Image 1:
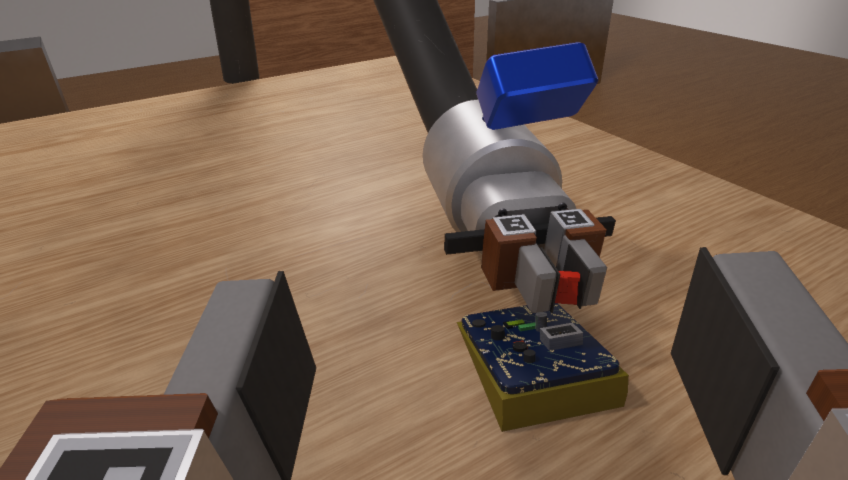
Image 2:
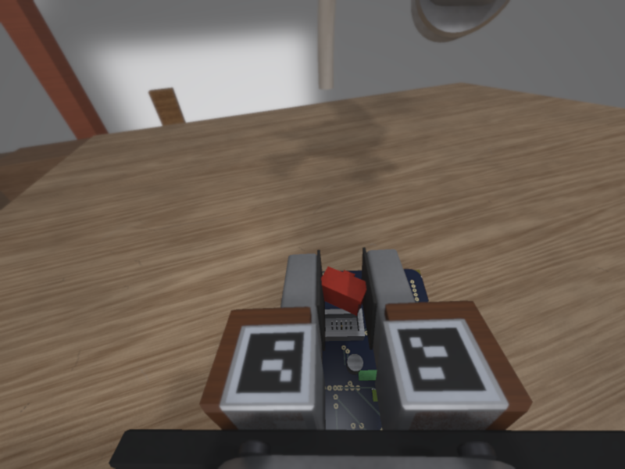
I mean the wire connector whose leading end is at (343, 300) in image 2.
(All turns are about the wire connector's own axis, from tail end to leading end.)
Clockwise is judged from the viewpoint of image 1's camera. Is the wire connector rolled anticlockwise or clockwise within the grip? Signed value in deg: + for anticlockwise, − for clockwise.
-28.1
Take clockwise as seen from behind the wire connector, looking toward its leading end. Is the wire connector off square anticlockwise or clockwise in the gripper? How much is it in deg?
28.1° clockwise
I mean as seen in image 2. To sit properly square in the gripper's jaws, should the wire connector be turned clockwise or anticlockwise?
Anticlockwise
